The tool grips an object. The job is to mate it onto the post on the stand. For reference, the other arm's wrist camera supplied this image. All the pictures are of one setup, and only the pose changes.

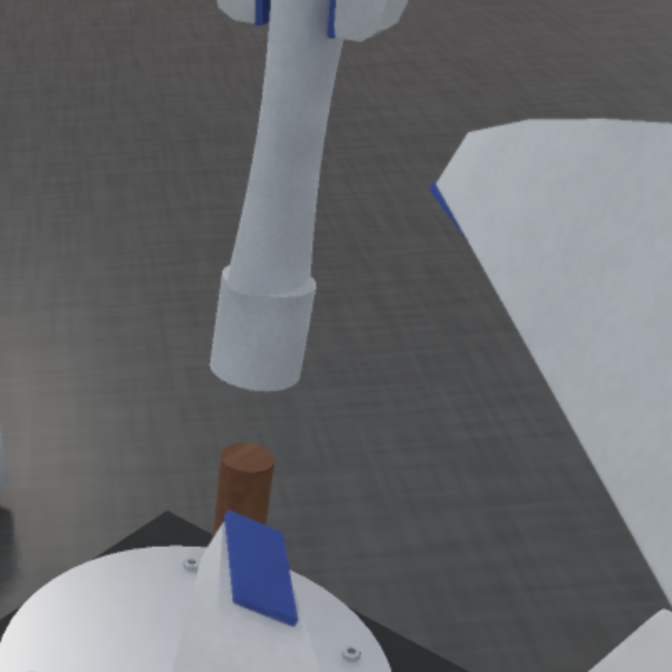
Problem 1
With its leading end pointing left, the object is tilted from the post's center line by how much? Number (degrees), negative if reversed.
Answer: 2
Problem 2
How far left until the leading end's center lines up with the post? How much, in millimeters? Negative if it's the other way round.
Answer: -0.5
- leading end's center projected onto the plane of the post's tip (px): (243, 465)
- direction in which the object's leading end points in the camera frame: [-0.09, 0.89, 0.46]

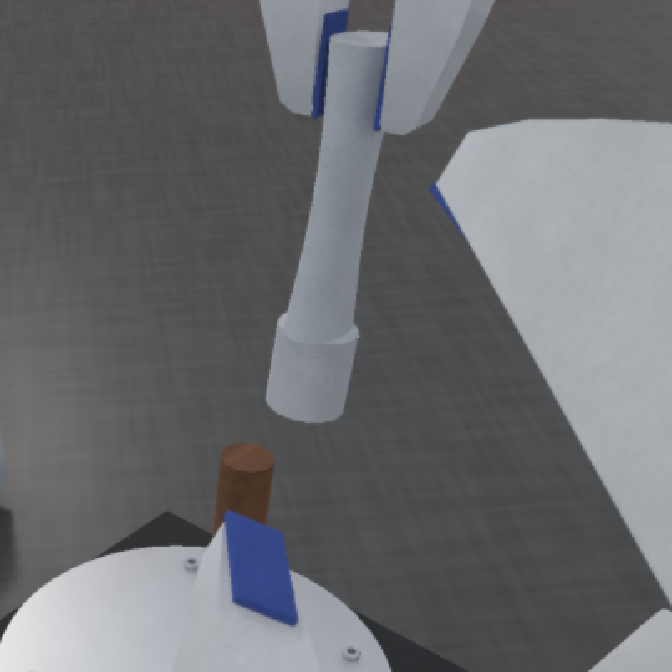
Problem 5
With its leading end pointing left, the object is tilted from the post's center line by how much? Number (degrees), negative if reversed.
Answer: 2
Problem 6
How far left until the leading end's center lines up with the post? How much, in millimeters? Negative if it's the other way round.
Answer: 9.3
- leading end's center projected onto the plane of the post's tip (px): (304, 405)
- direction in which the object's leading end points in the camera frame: [-0.09, 0.88, 0.47]

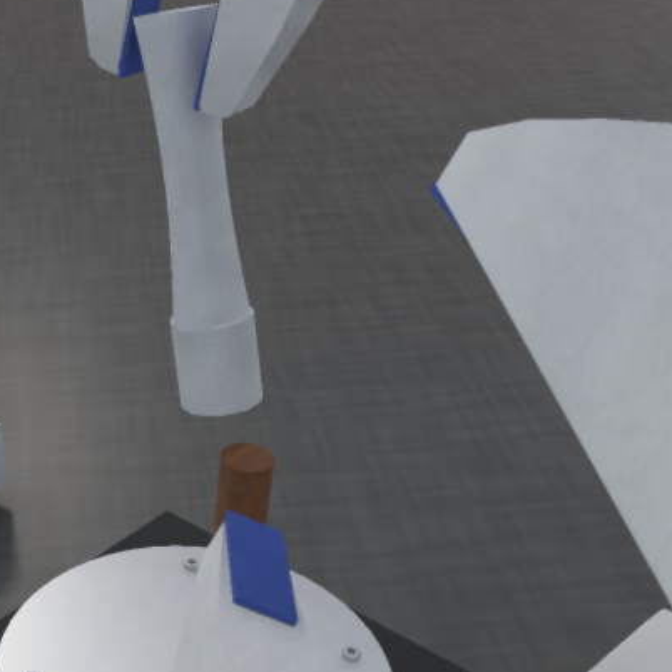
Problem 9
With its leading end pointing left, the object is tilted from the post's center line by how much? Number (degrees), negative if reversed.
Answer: -12
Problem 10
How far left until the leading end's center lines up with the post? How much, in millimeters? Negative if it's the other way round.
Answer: -5.8
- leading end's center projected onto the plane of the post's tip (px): (219, 422)
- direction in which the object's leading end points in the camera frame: [0.13, 0.93, 0.35]

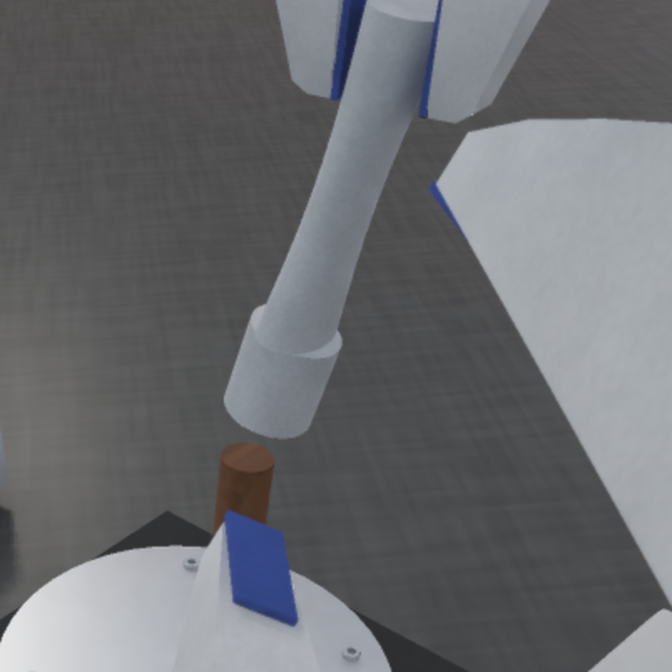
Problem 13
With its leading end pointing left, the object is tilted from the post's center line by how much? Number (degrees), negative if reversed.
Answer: 11
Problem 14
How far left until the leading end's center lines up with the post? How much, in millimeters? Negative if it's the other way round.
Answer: 2.4
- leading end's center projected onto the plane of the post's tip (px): (259, 473)
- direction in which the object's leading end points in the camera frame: [-0.22, 0.79, 0.58]

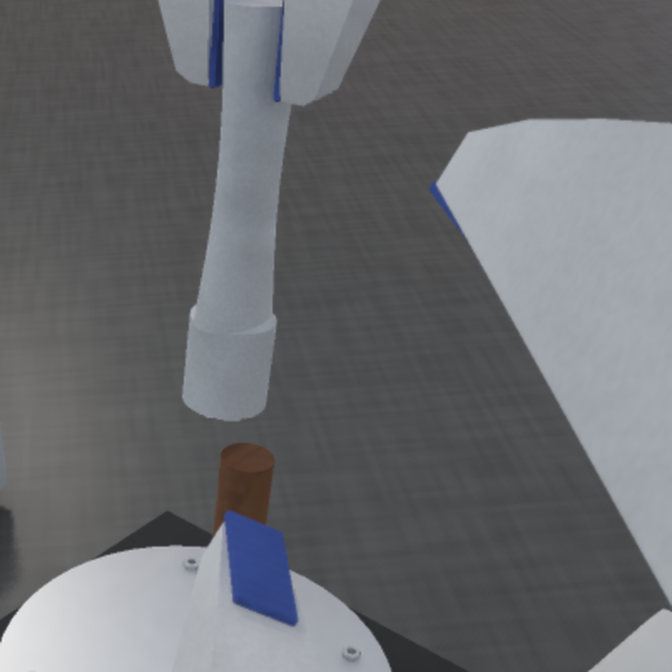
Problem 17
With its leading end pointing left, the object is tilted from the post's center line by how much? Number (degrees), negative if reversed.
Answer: 1
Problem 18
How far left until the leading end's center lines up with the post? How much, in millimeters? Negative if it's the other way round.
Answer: -5.4
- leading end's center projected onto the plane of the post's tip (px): (220, 434)
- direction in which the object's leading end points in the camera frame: [-0.07, 0.89, 0.46]

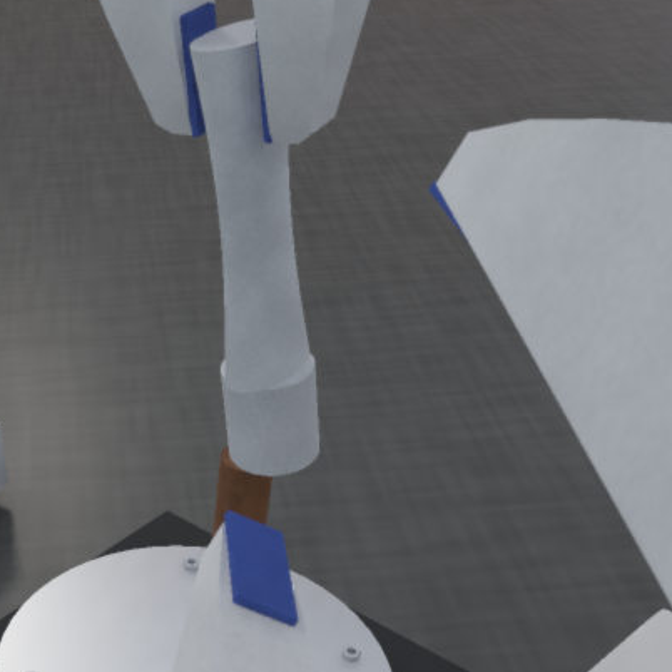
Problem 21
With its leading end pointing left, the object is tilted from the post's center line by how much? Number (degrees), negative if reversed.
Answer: -10
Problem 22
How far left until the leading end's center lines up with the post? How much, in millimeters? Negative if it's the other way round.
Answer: 4.5
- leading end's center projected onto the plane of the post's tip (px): (270, 484)
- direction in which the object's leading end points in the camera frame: [0.12, 0.85, 0.51]

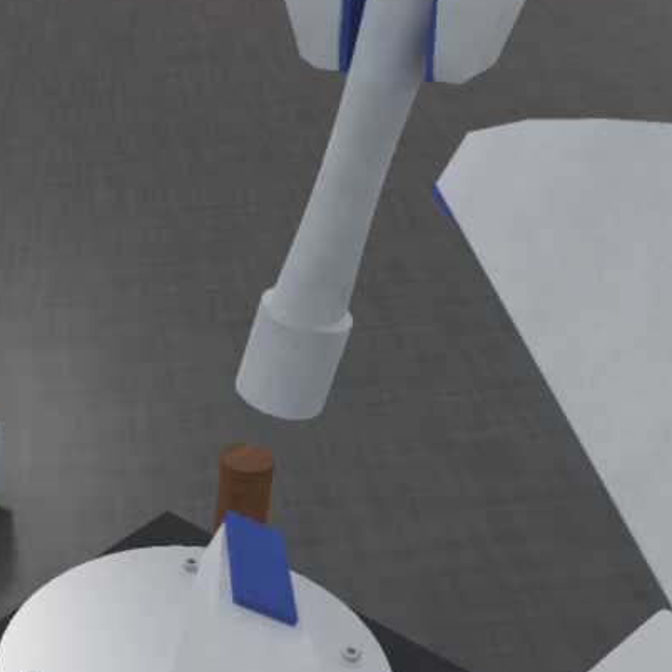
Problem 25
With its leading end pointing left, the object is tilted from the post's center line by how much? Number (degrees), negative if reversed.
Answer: 10
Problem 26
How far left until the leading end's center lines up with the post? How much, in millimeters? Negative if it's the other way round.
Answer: 4.0
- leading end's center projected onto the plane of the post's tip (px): (268, 469)
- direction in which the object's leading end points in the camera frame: [-0.22, 0.84, 0.49]

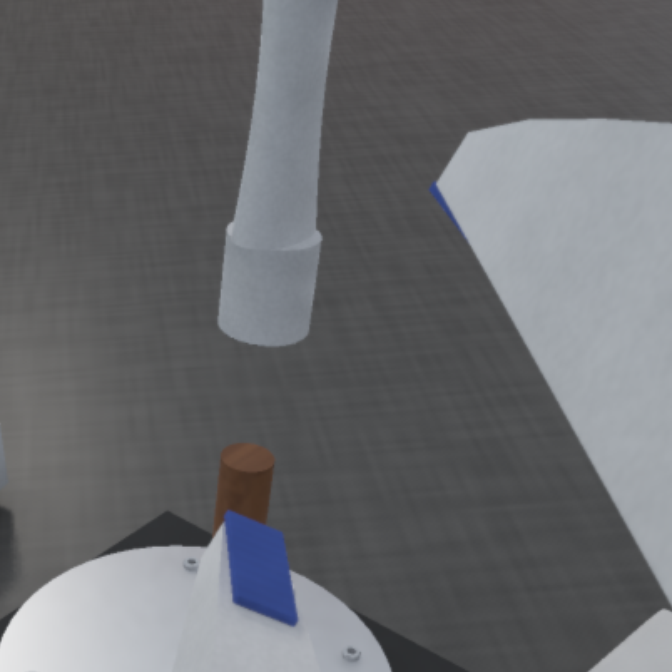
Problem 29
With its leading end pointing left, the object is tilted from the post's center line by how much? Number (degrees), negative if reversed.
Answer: 0
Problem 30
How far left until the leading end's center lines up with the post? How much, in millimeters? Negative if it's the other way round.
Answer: 0.0
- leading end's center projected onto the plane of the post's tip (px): (247, 457)
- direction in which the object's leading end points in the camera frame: [-0.06, 0.88, 0.48]
